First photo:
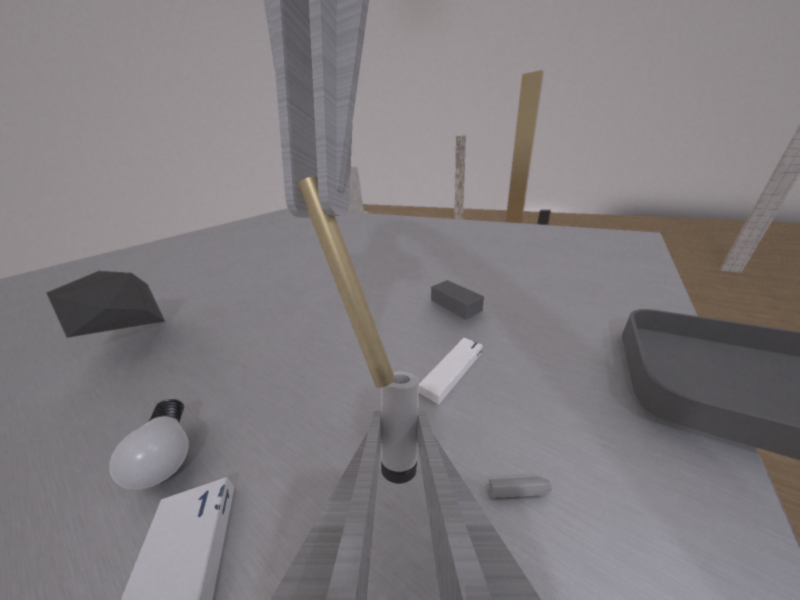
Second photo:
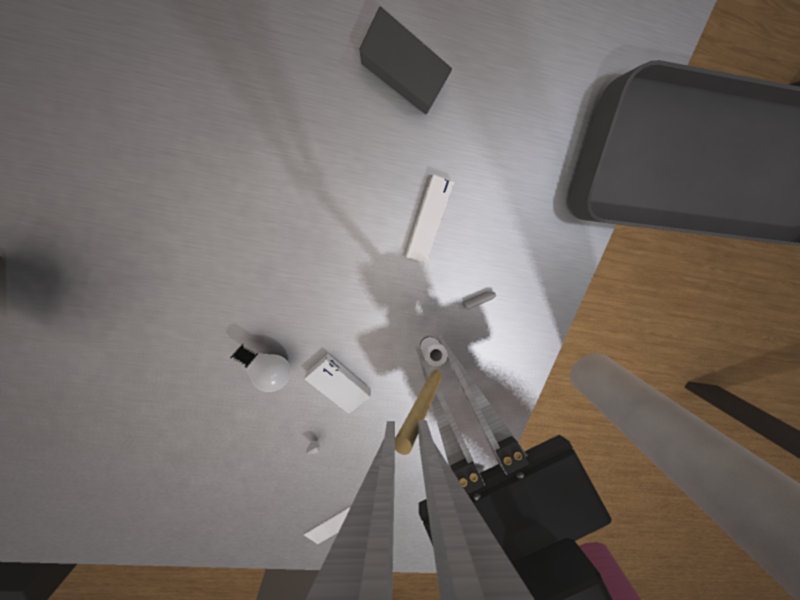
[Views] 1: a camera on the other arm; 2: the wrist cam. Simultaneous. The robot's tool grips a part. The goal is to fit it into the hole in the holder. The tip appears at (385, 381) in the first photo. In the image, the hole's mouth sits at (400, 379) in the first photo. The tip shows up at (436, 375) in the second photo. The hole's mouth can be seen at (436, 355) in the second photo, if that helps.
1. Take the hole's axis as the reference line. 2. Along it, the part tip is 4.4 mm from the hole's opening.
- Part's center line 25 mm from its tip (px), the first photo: (362, 322)
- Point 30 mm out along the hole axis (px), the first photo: (400, 311)
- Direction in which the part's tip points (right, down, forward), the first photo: [0.33, 0.93, 0.13]
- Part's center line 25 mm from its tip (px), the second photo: (428, 390)
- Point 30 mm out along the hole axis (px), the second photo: (442, 364)
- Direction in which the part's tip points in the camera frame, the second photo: [0.31, -0.12, 0.94]
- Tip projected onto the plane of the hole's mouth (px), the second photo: (435, 373)
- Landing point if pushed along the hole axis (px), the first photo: (385, 392)
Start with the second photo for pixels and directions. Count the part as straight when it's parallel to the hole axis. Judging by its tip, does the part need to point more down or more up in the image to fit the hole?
down
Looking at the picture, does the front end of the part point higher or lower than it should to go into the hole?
higher
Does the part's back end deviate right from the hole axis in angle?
No
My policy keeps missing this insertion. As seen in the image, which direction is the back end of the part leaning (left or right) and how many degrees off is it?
Left, 18.5 degrees
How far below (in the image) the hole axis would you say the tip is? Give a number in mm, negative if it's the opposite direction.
13.3
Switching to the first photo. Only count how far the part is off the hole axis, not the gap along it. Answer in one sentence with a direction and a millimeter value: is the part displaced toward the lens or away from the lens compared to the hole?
It is displaced 11.8 mm toward the lens.
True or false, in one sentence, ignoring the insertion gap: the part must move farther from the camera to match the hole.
True, it must move farther from the camera.
